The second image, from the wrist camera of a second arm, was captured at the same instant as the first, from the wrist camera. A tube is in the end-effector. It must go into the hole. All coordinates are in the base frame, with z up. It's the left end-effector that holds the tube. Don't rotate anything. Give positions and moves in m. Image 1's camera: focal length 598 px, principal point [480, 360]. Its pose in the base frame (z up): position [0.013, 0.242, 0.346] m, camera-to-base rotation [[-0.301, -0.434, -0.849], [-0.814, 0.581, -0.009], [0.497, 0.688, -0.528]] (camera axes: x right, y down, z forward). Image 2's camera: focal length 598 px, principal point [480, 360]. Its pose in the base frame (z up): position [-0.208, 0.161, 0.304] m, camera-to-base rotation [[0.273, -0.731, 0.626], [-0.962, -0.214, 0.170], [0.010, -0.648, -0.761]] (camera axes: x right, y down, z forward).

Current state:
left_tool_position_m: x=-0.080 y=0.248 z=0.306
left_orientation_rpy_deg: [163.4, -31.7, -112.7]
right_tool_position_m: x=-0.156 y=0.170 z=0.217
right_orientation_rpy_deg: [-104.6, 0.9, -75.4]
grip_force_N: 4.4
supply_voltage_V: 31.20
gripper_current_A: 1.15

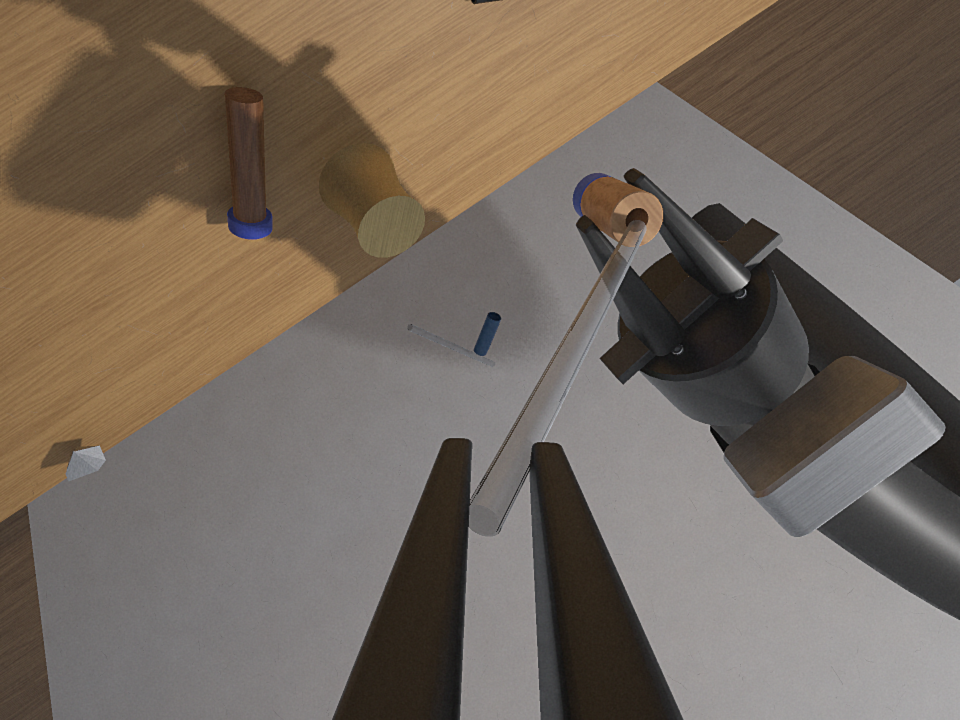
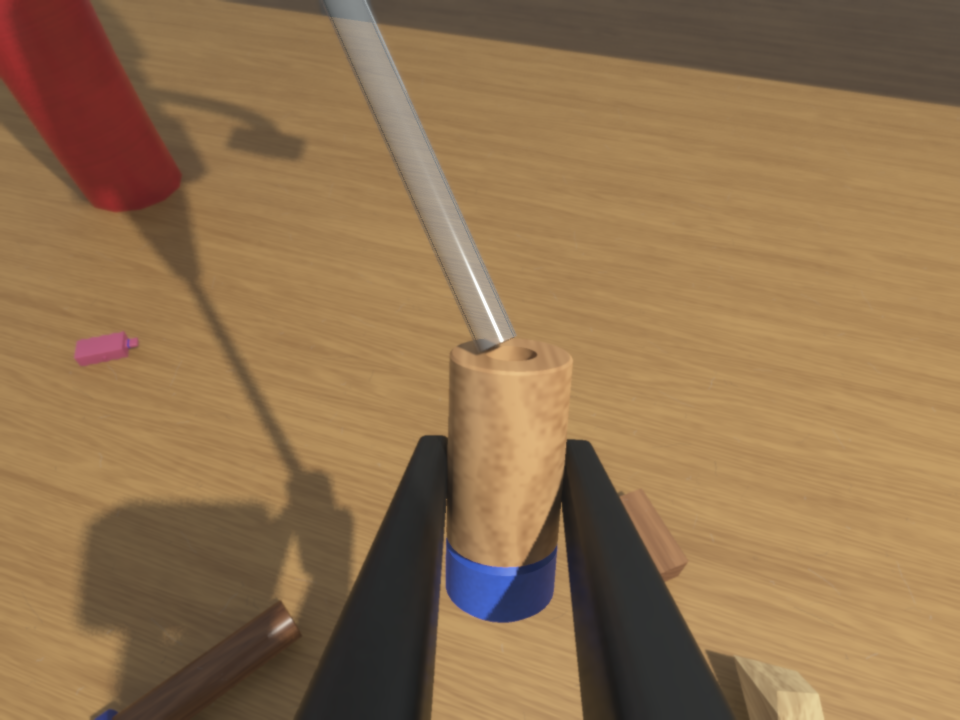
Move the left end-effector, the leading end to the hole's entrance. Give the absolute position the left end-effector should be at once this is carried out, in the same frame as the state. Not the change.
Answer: x=-0.079 y=0.246 z=0.304
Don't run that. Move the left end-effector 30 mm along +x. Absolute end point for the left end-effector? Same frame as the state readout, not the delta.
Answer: x=-0.050 y=0.248 z=0.306
